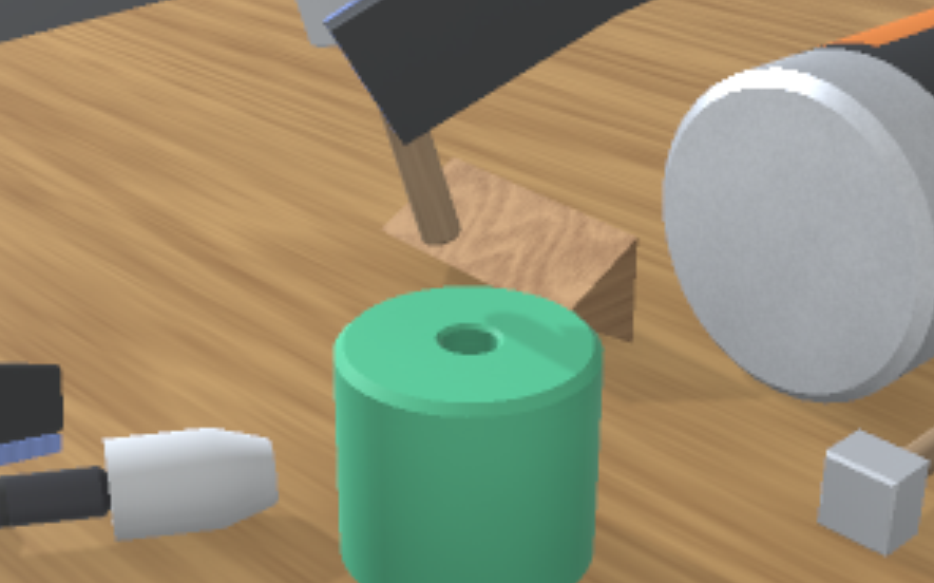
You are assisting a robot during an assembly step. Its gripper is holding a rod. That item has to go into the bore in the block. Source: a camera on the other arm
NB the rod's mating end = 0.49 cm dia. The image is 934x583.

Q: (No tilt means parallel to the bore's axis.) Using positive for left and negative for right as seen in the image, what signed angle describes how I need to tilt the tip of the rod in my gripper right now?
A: 17°
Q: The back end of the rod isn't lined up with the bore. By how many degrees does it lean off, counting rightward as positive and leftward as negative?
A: -17°
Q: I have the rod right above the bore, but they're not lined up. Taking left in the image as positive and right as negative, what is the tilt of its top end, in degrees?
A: 17°
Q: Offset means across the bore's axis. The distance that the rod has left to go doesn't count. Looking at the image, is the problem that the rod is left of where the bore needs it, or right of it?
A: It's left of it.
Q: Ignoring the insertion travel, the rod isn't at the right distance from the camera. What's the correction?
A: Bring it closer to the camera.
